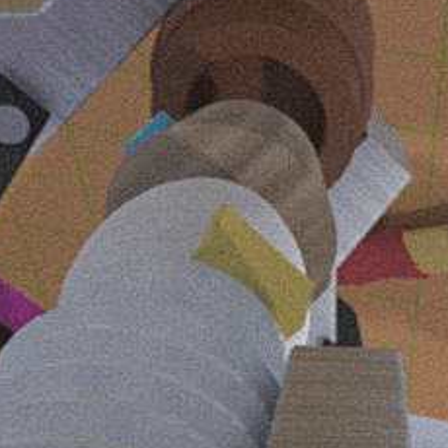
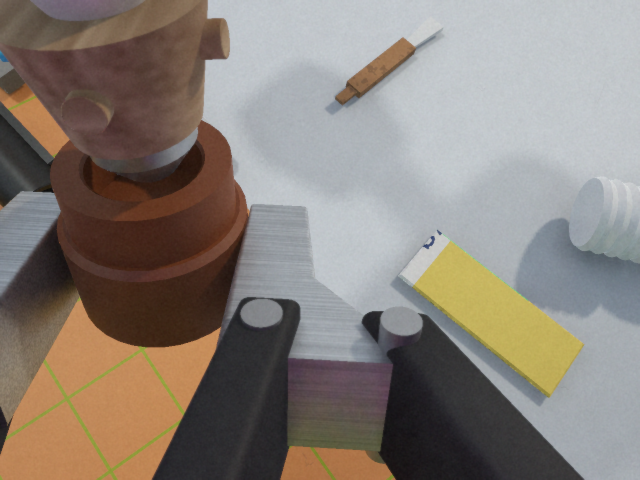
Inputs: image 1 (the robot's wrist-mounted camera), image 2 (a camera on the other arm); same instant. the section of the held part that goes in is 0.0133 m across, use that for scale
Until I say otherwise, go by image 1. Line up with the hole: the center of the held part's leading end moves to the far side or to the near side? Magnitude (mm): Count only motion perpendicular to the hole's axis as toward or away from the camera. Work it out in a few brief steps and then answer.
Image 1: tip at (257, 143), hole at (255, 122)
Image 2: tip at (152, 166), hole at (142, 160)
Let g be the gap along the axis, d the offset away from image 1's camera, and s the offset to the right in image 1
s ≈ 0.6 mm
In image 1 it looks 2.2 mm out along the axis: 0.45 g + 0.89 d = 2.2
In image 2 it looks -0.9 mm out along the axis: 0.8 g - 0.59 d + 0.11 s = -0.9
Solving: g = 0.4 mm, d = 2.2 mm
So: near side, 2.2 mm
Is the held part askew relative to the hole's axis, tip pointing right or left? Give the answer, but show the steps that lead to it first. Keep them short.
Tip at (257, 143)
50 mm back along its center line: (156, 396)
If it were straight, that would be at (201, 429)
The difference has a component of 50.0 px left
At about 12.79 px/mm, that's 50.0 / 12.79 = 3.9 mm
Its tail end leans asin(3.9 / 50) = 4° that way, so its tip points right
So: right
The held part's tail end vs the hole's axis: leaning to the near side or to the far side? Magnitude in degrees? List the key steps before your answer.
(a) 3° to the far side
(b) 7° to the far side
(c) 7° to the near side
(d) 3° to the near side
If it were straight, the held part would be seen about 28° from end-on
It's seen about 25° from end-on
Its tail end leans 28 - 25 = 3° to the near side, so its tip points to the far side
So: d
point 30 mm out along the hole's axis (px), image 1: (226, 268)
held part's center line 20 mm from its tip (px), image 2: (104, 14)
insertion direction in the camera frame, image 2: [-0.03, 0.71, 0.71]
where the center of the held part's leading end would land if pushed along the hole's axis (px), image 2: (153, 169)
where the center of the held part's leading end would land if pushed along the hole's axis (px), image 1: (257, 141)
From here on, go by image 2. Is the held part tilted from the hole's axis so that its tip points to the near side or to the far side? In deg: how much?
near side, 2°
